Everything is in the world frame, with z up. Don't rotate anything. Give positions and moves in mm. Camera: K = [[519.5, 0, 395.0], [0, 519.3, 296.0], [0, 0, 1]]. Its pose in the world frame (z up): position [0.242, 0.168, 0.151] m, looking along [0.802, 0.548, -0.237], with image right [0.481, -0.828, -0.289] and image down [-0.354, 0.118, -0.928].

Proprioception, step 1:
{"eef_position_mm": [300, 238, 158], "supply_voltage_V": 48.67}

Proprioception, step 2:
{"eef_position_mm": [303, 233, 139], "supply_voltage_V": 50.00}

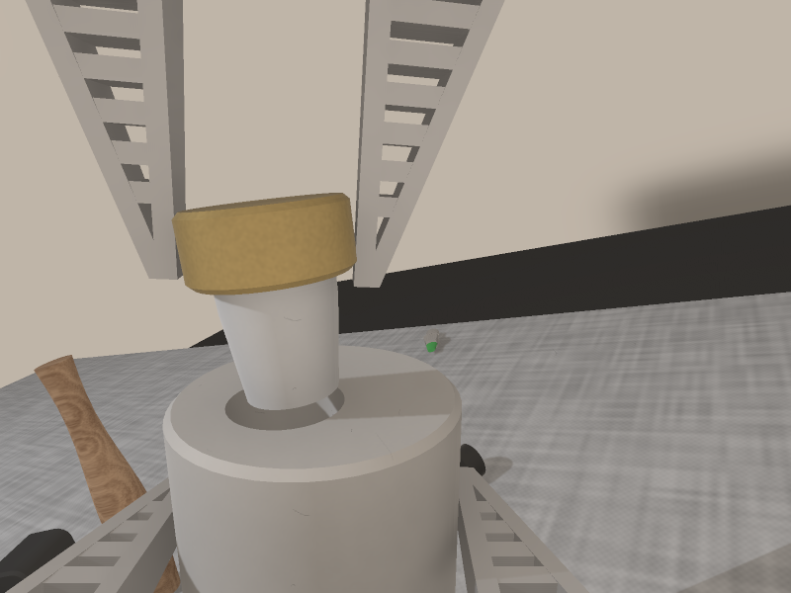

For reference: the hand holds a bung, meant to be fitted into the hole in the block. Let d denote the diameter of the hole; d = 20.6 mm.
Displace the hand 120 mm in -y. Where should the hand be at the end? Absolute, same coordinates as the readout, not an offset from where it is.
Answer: [303, 113, 139]

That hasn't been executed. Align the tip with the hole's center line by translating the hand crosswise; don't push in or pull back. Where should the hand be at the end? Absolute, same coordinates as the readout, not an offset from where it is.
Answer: [302, 234, 139]

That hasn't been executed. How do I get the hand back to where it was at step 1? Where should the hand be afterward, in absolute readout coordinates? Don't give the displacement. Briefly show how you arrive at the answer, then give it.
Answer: Now at [303, 233, 139]
Move by [-3, 5, 19]
x: 303 - 3 = 300
y: 233 + 5 = 238
z: 139 + 19 = 158
=> [300, 238, 158]
